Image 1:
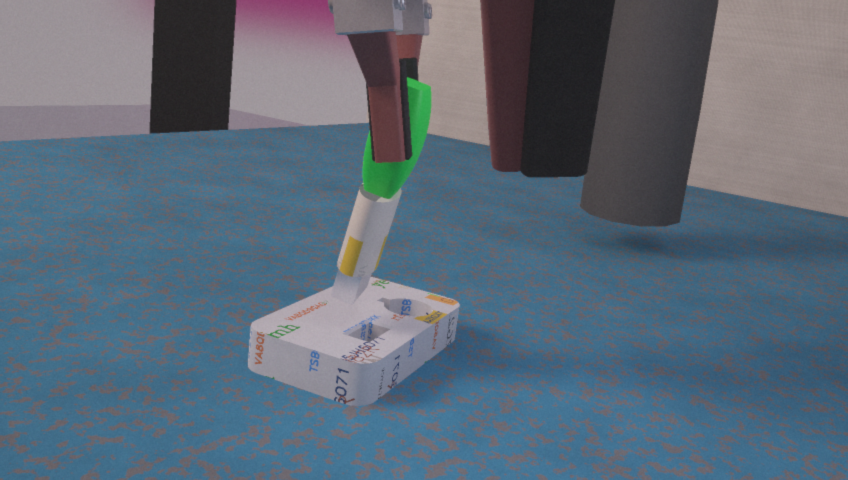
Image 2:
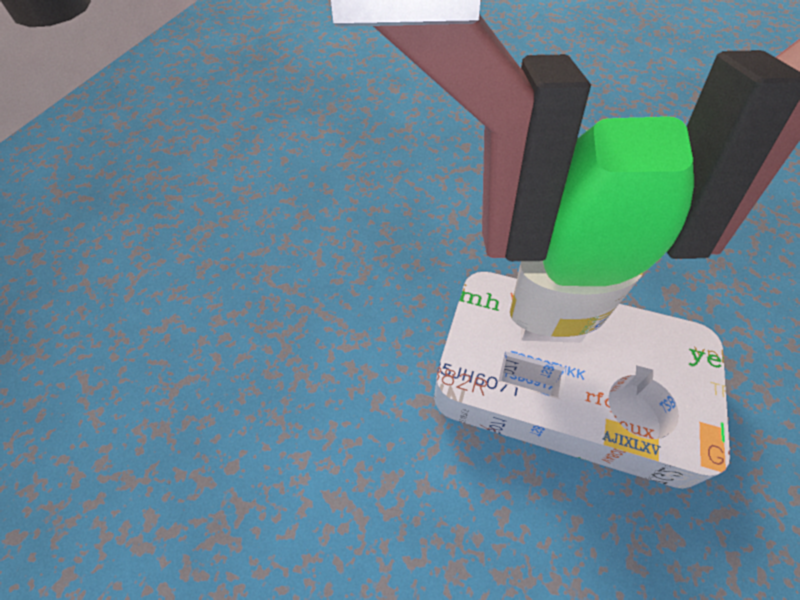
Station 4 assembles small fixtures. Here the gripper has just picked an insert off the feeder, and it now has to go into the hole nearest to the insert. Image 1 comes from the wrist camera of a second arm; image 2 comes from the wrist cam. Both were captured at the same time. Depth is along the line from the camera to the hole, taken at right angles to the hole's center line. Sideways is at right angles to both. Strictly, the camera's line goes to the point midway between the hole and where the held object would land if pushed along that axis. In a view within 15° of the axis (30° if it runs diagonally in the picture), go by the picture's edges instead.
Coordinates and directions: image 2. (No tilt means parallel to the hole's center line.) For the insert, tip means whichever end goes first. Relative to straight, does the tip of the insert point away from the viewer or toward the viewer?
away
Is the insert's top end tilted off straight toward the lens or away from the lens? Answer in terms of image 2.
Toward the lens, 13 degrees.
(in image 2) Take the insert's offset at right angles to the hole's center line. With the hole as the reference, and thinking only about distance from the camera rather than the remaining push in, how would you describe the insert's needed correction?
Closer to the camera
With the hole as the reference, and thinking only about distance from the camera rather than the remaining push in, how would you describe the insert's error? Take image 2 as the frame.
Further from the camera than the target
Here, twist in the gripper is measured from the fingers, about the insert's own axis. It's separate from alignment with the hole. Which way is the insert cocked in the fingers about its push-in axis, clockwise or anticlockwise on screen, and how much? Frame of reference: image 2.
clockwise, 5°
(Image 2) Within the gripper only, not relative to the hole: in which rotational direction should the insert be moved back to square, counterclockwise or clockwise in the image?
Counterclockwise
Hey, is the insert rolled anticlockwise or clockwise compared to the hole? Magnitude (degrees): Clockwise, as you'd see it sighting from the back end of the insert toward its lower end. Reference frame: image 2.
13 degrees anticlockwise
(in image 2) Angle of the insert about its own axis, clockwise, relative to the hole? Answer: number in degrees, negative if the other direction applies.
-13
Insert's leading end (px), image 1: [349, 292]
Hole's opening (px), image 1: [368, 330]
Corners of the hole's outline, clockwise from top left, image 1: [345, 333], [369, 320], [391, 326], [368, 340]
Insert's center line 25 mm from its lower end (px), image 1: [367, 232]
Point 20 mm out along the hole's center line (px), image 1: [375, 278]
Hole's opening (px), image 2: [532, 374]
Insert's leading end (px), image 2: [549, 328]
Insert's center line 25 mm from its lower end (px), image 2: [566, 295]
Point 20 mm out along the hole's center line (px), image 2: [548, 343]
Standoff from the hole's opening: 12 mm
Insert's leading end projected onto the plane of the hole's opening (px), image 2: [540, 347]
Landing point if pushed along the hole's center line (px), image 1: [345, 322]
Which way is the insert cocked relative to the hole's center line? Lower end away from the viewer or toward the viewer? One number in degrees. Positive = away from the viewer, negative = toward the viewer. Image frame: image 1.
9
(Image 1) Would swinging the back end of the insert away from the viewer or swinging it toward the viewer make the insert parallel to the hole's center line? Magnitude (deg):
9 degrees away
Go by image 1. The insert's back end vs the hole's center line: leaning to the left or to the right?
Right
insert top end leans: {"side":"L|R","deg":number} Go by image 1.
{"side":"R","deg":10}
